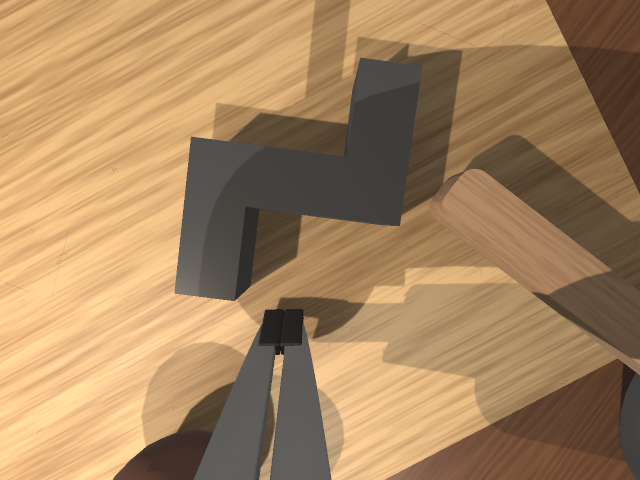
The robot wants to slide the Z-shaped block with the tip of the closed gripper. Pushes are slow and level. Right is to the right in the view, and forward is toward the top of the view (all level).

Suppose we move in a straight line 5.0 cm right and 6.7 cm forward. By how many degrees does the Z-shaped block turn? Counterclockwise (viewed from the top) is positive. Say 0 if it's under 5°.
23
